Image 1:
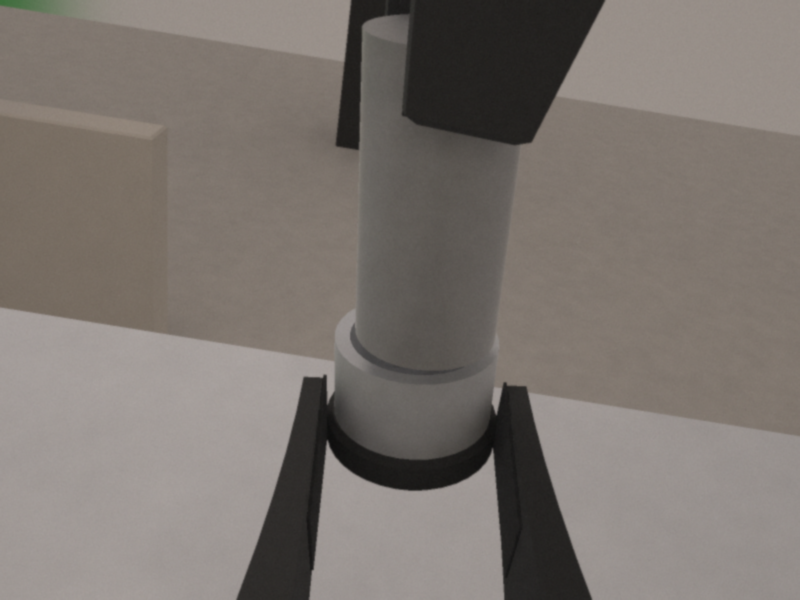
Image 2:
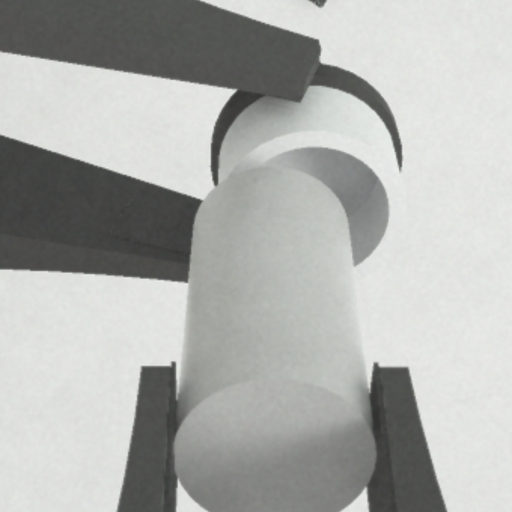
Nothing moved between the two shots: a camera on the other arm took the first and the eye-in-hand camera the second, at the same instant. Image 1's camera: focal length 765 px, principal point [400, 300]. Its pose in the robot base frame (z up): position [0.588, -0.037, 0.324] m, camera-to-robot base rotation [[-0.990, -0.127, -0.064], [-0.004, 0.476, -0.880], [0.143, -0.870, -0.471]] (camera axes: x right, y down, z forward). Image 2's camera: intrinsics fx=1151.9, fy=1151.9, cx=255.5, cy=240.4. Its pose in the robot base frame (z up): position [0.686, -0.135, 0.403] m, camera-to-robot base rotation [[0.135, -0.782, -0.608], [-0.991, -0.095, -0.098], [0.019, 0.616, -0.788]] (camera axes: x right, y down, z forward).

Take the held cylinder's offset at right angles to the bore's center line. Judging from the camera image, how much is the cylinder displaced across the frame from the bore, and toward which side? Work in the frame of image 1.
1.4 mm toward the right
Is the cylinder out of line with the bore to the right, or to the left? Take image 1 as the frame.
right
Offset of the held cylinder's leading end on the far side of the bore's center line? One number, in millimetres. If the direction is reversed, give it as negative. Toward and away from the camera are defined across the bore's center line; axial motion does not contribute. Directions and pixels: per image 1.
-6.8
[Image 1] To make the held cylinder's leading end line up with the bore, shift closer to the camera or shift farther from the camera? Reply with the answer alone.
farther
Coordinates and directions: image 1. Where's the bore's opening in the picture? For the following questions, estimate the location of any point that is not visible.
[417, 336]
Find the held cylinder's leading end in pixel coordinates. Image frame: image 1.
[425, 329]
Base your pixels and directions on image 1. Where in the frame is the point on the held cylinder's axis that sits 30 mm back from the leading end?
[437, 172]
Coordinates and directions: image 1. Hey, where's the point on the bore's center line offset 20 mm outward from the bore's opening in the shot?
[423, 241]
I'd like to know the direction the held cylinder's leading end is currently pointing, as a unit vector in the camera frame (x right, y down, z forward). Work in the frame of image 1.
[-0.05, 0.86, 0.51]
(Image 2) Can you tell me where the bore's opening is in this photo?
[311, 215]
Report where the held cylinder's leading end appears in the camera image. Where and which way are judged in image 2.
[271, 234]
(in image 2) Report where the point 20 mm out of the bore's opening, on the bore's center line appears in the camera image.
[319, 283]
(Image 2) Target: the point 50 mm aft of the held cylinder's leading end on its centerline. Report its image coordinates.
[274, 447]
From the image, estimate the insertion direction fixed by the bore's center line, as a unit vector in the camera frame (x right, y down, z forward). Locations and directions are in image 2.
[-0.01, -0.54, 0.84]
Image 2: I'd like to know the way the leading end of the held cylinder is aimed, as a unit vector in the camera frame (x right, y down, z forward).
[0.00, -0.54, 0.84]
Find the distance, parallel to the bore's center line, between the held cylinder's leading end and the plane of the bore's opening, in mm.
5.8 mm
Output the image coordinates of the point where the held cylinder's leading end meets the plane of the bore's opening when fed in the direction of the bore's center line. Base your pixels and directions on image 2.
[270, 216]
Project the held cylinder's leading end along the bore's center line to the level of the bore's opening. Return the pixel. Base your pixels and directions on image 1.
[423, 356]
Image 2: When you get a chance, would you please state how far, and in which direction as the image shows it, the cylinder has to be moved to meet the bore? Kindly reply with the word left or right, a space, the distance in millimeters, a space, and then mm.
right 6.9 mm
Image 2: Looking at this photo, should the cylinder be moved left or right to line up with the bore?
It should be moved right.
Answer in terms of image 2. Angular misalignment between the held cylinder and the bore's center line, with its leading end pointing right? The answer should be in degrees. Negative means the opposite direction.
1.0
